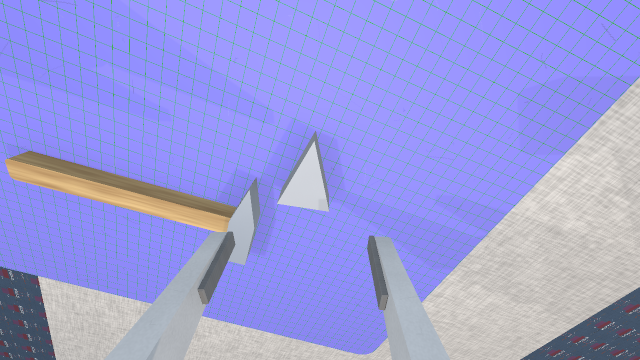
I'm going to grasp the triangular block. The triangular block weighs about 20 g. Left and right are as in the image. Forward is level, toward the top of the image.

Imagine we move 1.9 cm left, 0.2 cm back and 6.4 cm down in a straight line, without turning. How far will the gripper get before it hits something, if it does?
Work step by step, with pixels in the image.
Path of the gripper's tip: (300, 239) to (281, 176)
Height above the table: 8.6 cm to 2.1 cm
Nothing is in the way.
Answer: All the way
